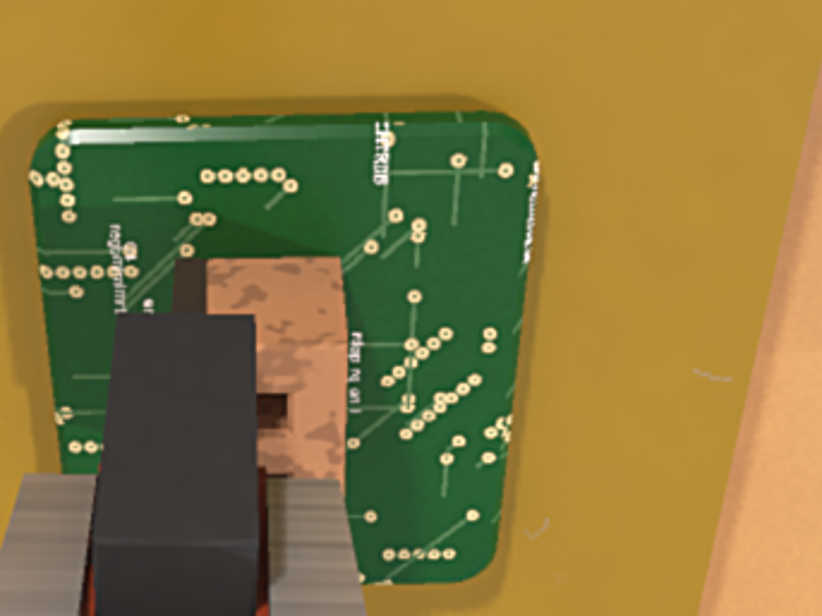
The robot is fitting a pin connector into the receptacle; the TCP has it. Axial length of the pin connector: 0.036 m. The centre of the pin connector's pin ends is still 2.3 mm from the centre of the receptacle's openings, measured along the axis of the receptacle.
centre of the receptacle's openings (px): (266, 455)
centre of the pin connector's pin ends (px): (191, 319)
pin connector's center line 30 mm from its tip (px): (178, 584)
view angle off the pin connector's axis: 32°
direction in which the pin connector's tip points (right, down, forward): [0.01, -0.63, 0.77]
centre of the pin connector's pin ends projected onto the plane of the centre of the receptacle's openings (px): (192, 303)
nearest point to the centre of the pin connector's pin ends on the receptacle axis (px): (266, 471)
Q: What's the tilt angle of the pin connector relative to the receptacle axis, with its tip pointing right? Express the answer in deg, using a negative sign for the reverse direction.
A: 0
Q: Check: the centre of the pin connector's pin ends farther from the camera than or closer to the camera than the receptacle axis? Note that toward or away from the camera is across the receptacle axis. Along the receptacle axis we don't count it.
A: closer
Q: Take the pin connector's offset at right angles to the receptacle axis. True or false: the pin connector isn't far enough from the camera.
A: True
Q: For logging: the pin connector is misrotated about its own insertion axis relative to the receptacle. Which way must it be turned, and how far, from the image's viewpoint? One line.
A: counterclockwise 2 degrees
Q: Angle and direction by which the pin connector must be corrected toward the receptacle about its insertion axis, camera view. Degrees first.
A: 2° counterclockwise
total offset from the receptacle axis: 15.4 mm
